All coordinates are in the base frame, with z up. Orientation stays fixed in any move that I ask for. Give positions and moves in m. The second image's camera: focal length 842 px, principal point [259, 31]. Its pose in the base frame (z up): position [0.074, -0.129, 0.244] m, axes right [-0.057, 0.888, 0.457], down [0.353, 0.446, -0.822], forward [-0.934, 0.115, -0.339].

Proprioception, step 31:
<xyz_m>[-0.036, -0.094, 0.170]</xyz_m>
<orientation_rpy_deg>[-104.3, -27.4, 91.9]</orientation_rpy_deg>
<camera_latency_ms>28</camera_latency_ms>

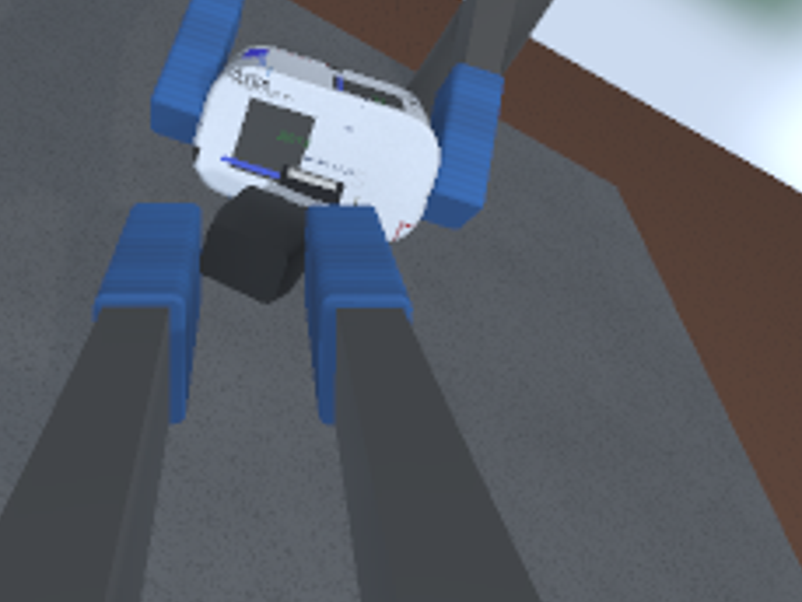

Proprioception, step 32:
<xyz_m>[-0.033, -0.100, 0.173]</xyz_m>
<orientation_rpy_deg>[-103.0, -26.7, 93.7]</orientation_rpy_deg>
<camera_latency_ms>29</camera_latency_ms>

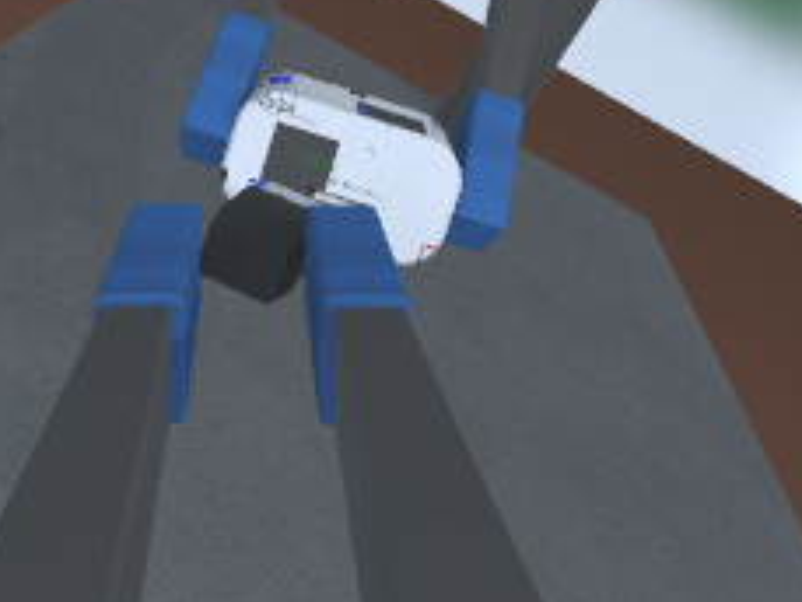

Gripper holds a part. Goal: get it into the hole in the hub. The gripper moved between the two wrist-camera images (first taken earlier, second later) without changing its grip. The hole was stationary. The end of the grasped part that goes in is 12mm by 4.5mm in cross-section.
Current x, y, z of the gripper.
[-0.033, -0.100, 0.173]
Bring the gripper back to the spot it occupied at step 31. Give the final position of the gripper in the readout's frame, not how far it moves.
[-0.036, -0.094, 0.170]
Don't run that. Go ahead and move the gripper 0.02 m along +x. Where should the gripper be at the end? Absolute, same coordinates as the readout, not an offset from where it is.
[-0.013, -0.100, 0.173]
